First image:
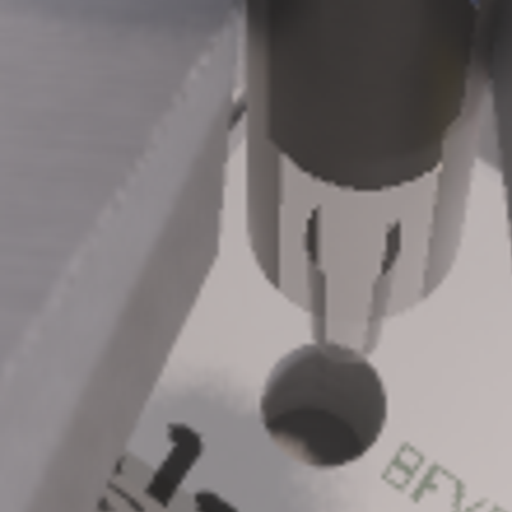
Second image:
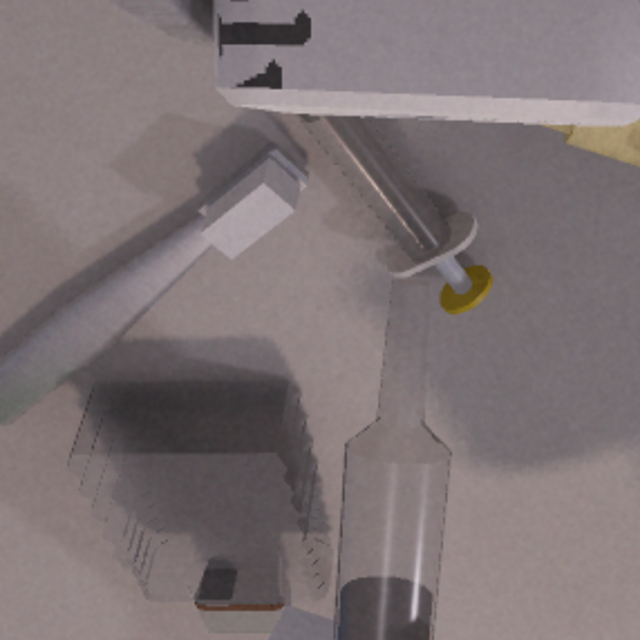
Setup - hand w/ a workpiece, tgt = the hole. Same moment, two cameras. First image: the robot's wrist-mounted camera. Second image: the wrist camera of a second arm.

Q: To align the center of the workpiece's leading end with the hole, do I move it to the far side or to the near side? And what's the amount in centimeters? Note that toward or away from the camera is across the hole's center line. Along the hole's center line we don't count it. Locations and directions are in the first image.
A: Far side, 0.01 cm
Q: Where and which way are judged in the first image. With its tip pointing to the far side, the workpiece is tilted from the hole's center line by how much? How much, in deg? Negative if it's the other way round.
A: -1
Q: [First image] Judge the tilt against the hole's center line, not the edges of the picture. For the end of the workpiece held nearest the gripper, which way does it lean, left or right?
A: left
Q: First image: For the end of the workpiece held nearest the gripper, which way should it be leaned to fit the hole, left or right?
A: right
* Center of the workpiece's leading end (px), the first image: (346, 328)
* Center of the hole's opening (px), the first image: (324, 404)
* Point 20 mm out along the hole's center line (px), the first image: (348, 306)
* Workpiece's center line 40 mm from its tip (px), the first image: (368, 48)
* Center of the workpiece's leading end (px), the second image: (411, 281)
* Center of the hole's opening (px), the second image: (413, 116)
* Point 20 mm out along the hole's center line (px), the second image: (409, 318)
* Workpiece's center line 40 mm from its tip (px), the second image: (384, 630)
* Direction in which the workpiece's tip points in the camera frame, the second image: [0.10, -0.94, -0.32]
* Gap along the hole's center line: 1.62 cm
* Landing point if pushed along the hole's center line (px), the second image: (415, 116)
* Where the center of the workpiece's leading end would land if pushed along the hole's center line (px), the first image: (326, 406)
